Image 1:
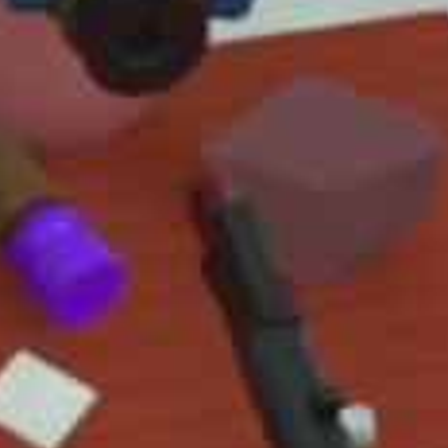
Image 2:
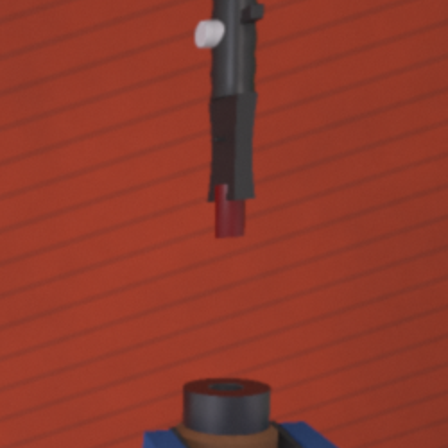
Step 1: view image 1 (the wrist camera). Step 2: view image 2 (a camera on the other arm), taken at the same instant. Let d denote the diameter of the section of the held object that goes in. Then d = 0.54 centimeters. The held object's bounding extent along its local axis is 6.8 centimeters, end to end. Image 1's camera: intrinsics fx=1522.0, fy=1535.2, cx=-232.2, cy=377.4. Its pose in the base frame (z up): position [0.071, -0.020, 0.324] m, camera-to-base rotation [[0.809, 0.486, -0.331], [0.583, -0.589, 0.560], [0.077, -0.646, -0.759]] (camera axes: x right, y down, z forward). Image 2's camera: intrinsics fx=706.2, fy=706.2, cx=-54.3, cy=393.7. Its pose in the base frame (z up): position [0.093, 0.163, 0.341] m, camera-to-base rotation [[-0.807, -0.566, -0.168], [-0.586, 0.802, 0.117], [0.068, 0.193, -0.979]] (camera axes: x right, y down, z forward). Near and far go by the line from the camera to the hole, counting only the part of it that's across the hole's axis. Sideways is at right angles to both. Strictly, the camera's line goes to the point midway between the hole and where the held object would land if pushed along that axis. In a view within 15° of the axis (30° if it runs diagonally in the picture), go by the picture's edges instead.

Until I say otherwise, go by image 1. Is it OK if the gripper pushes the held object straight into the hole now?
Yes. It's lined up and straight, so guide it straight in.
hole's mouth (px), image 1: (146, 44)
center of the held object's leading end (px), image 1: (208, 196)
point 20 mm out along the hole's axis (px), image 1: (186, 143)
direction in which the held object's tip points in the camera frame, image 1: [-0.08, -0.74, 0.67]
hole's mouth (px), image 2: (225, 386)
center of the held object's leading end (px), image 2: (229, 237)
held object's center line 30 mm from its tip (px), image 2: (232, 68)
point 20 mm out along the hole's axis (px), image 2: (228, 287)
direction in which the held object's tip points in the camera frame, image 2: [0.07, 0.97, 0.23]
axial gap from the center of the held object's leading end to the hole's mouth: 29.6 mm
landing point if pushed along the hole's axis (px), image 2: (225, 386)
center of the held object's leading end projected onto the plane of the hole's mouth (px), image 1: (146, 44)
